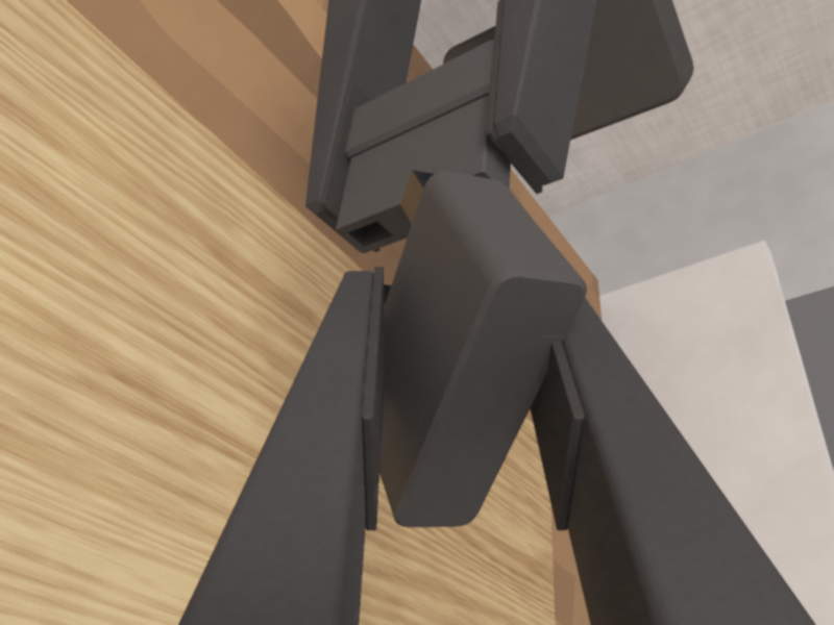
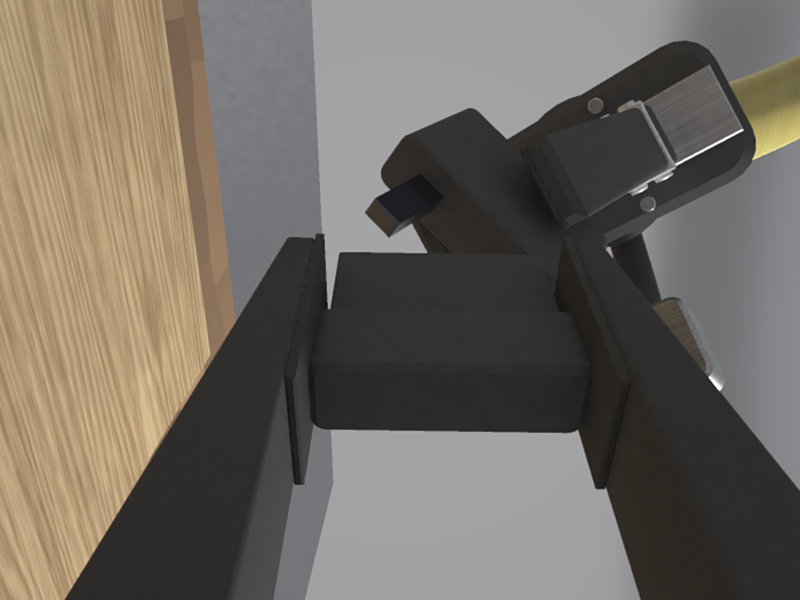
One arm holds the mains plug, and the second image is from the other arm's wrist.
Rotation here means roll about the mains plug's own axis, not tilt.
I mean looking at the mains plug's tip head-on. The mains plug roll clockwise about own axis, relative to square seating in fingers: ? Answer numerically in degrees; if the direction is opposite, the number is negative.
-17

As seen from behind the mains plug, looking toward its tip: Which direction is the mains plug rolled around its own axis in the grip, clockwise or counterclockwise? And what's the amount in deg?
Clockwise, 17°

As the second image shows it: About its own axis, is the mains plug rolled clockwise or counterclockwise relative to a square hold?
Counterclockwise

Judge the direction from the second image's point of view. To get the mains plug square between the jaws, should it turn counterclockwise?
No
